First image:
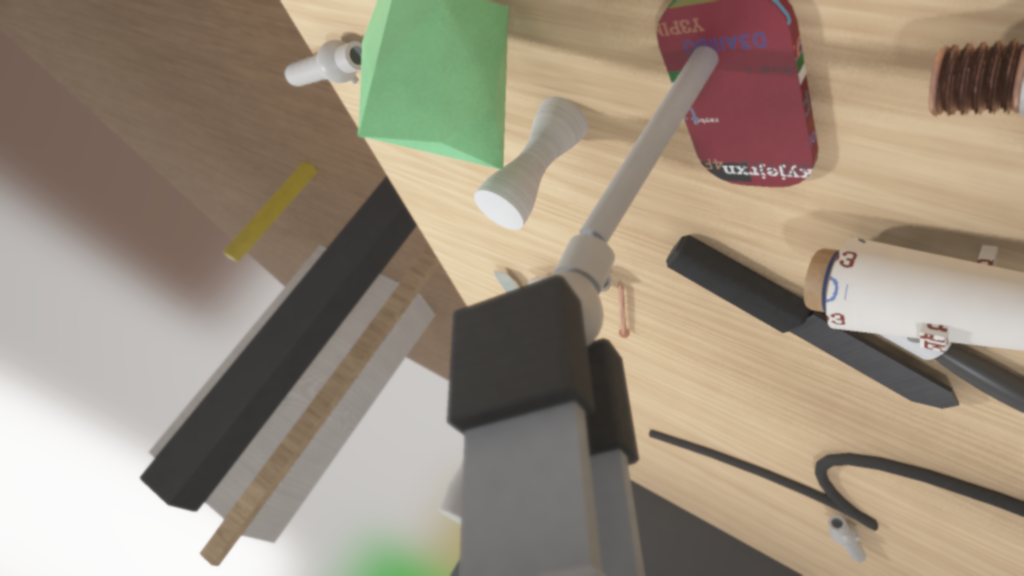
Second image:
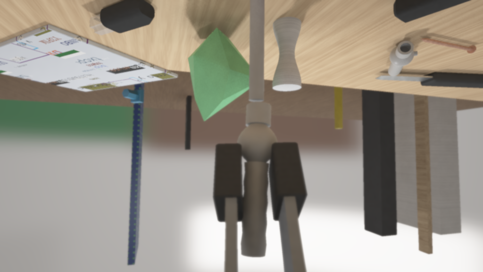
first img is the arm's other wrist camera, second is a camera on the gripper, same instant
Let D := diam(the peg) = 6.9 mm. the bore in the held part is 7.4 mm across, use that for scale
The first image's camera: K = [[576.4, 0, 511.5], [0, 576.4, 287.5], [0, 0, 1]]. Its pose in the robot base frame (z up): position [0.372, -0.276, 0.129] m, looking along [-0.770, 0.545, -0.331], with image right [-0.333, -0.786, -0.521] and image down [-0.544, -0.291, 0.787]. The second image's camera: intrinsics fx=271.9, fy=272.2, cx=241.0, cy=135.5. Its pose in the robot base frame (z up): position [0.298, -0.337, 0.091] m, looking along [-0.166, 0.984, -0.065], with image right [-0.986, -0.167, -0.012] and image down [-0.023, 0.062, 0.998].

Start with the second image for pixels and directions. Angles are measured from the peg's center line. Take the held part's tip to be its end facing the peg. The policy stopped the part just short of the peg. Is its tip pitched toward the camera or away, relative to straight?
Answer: Its tip is pitched away from the camera.

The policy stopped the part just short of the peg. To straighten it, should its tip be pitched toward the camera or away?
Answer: Its tip should be pitched toward the camera.

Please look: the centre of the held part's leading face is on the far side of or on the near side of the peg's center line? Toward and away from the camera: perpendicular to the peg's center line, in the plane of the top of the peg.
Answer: Near side

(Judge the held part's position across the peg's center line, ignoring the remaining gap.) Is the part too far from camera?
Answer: No

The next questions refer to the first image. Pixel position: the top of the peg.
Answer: (592, 238)

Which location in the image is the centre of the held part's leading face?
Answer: (592, 250)

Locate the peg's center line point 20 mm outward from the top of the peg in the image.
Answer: (548, 308)

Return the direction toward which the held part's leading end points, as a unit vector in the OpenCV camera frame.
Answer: [0.42, -0.78, 0.45]

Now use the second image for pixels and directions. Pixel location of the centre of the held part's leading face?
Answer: (258, 105)

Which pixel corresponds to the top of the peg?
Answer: (256, 100)

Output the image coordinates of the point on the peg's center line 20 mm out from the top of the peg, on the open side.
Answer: (256, 143)

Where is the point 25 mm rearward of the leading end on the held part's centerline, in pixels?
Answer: (256, 159)

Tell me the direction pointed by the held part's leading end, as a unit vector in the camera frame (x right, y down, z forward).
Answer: [0.05, -0.97, 0.22]

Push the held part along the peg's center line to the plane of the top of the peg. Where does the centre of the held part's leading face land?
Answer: (258, 100)

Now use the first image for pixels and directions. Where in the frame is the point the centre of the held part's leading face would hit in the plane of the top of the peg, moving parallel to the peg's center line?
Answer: (597, 241)
